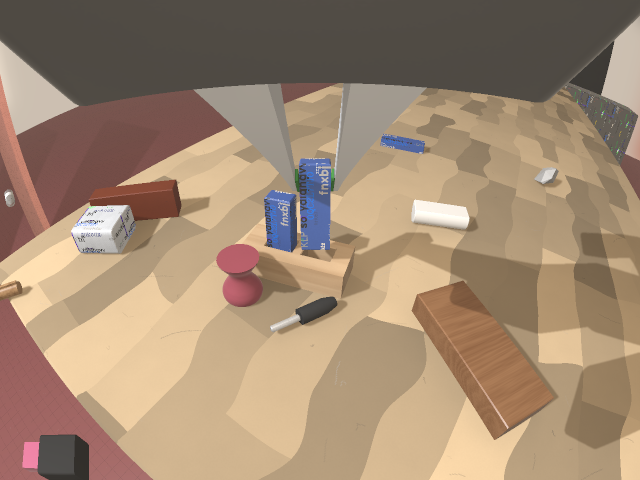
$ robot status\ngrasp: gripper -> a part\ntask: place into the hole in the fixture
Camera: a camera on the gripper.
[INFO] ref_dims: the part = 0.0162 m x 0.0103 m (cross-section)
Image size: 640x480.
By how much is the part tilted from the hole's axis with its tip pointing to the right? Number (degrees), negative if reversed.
2

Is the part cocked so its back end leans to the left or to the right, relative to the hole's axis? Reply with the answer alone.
Left

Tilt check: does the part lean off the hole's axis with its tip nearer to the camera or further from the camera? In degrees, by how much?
8° nearer

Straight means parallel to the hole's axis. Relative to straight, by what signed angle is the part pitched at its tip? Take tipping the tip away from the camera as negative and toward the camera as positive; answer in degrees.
+8°

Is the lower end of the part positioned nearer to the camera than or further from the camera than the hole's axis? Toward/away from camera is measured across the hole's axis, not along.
Nearer

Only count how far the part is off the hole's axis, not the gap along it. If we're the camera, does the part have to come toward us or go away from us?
away from us

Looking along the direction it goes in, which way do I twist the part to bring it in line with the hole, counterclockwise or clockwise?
Twist it 18° clockwise.

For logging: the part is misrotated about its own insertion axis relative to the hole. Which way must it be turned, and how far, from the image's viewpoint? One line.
clockwise 18 degrees

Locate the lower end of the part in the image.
(315, 245)

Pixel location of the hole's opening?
(318, 251)

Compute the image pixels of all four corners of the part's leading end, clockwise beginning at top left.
(303, 242), (328, 242), (328, 250), (302, 250)

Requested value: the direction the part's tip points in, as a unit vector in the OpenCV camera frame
[0.00, 0.86, 0.51]

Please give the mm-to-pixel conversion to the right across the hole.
1.6

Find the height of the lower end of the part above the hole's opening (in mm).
10.7

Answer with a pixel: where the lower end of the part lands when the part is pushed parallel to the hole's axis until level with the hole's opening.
(315, 259)

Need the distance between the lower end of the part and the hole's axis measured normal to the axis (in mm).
8.0
